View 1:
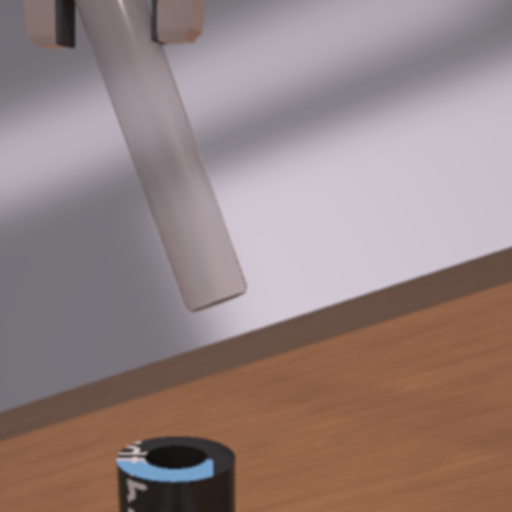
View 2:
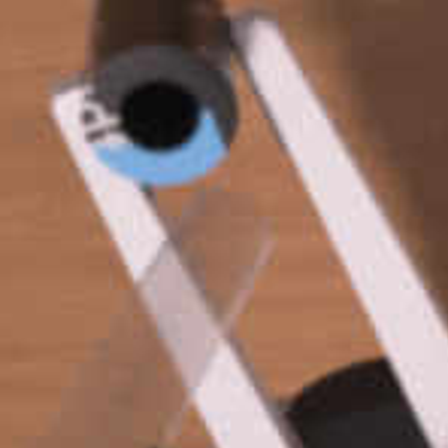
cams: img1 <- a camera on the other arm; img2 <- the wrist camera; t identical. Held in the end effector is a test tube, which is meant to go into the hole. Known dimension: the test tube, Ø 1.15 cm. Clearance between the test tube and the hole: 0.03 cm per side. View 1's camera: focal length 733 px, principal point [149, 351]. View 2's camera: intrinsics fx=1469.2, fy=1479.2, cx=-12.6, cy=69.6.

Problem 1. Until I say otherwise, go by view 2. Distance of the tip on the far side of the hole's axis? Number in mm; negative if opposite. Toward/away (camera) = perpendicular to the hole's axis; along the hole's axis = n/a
-0.5
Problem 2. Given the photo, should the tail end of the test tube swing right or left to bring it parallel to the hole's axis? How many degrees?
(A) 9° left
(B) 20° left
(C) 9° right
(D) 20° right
D
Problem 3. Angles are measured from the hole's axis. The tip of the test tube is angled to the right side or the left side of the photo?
It is angled to the right side.
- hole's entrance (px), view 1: [175, 456]
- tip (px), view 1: [218, 302]
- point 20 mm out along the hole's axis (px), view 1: [173, 355]
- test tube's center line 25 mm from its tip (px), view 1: [170, 167]
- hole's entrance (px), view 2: [159, 116]
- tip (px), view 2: [230, 223]
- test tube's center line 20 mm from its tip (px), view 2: [178, 313]
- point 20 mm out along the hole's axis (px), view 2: [160, 188]
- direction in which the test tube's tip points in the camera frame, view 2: [0.43, -0.43, 0.80]
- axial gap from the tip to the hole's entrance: 30.1 mm
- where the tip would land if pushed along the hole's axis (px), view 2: [219, 110]
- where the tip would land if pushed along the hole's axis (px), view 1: [219, 460]
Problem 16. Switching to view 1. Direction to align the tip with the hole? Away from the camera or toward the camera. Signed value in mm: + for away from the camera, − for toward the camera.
2.1
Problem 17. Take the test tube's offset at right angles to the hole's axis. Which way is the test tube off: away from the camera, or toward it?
toward
